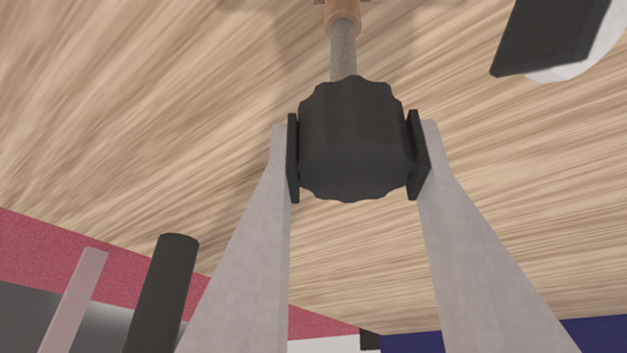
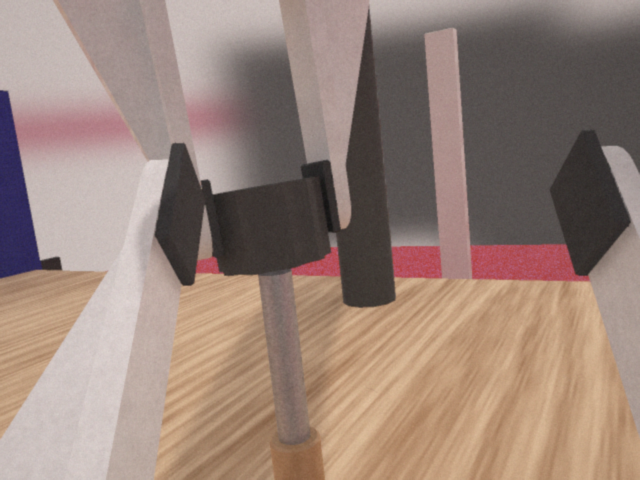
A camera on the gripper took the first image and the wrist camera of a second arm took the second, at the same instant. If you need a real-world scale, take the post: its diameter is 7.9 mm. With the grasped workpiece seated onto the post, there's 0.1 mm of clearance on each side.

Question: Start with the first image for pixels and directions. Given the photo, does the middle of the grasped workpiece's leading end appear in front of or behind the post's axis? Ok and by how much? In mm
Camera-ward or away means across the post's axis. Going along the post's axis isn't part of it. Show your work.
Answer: The first image: leading end at [348, 116], post at [344, 119]
The second image: leading end at [275, 261], post at [274, 272]
Let g be the gap along the axis, d the offset away from the first image's camera, and s the offset to the right in the first image
s ≈ 1.2 mm
In the first image it looks -0.8 mm out along the axis: 0.72 g + 0.7 d - 0.01 s = -0.8
In the second image it looks 2.2 mm out along the axis: 0.98 g + 0.19 d - 0.07 s = 2.2
Solving: g = 3.2 mm, d = -4.4 mm
Final answer: In front, 4.4 mm
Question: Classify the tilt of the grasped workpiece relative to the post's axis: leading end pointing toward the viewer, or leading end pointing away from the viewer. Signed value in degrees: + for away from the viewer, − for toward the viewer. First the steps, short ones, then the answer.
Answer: If it were straight, the grasped workpiece would be seen about 45° from end-on
It's seen about 48° from end-on
Its back end leans 48 - 45 = 3° away from the viewer, so its leading end points toward the viewer
Final answer: -3
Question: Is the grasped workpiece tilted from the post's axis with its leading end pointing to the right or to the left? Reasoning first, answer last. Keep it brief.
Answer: Leading end at [348, 116]
10 mm back along its center line: [351, 149]
If it were straight, that would be at [349, 148]
The difference has a component of 2.1 px to the right
At about 4.47 px/mm, that's 2.1 / 4.47 = 0.5 mm
Its back end leans asin(0.5 / 10) = 3° that way, so its leading end points to the left
Final answer: Left
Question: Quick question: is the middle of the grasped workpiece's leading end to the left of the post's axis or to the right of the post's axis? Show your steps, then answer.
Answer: Leading end at [348, 116], post at [344, 119]
Gap along the axis ≈ 3.2 mm
Pushed straight on, it lands at [348, 106]
Its miss has a component of 4.6 px to the right
Scale that way ≈ 3.98 px/mm
Offset = 4.6 / 3.98 = 1.2 mm
Final answer: Right
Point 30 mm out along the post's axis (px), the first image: [346, 224]
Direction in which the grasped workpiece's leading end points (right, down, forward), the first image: [-0.01, -0.84, 0.54]
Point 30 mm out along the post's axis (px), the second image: [258, 141]
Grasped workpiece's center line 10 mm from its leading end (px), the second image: [267, 217]
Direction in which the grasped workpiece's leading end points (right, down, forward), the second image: [0.17, 0.98, 0.13]
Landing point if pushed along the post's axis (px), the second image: [277, 275]
